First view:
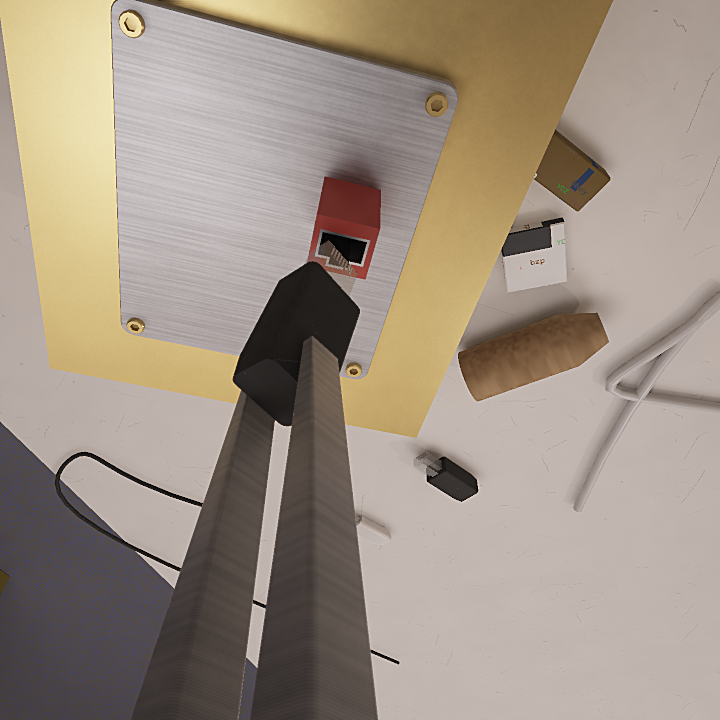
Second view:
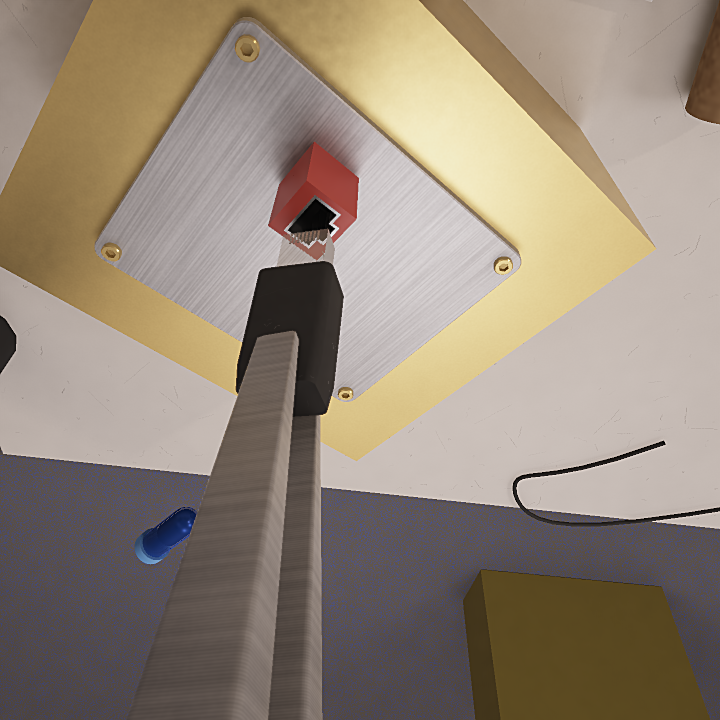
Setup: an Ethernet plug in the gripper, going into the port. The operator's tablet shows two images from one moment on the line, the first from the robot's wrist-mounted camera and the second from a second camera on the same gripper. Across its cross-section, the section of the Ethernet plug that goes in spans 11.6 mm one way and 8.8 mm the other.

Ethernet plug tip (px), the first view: (334, 262)
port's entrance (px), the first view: (342, 248)
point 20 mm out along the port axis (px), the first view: (337, 290)
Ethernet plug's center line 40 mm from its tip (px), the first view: (289, 367)
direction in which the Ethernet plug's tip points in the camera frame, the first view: [0.20, -0.67, 0.71]
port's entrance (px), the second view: (311, 222)
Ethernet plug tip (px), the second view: (309, 241)
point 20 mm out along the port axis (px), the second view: (304, 266)
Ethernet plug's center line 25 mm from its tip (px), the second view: (296, 315)
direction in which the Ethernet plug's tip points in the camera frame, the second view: [0.06, -0.79, 0.61]
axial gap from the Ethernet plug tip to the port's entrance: 6 mm
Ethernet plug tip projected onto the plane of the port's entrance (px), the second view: (311, 228)
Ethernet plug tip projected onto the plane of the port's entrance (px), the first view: (335, 250)
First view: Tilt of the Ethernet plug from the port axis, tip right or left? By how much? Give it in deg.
right, 9°
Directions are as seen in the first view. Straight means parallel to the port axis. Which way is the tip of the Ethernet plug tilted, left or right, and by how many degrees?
Right, 9 degrees
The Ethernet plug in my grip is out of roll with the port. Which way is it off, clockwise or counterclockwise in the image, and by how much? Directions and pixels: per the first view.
Clockwise, by 37°.
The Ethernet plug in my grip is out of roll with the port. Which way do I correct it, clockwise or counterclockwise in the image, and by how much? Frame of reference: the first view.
Counterclockwise, by 37°.
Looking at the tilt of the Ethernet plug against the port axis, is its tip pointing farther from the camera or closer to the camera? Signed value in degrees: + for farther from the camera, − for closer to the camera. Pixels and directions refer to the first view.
-4
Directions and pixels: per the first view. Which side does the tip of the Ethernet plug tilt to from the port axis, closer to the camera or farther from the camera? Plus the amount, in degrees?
closer, 4°
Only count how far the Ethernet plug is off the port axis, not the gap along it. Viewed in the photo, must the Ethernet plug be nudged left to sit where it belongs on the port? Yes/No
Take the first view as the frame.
No
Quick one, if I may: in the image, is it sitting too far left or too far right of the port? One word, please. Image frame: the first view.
left
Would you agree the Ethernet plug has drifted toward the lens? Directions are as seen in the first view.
No
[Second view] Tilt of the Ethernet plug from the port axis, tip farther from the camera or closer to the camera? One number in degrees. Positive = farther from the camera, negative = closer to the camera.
-10
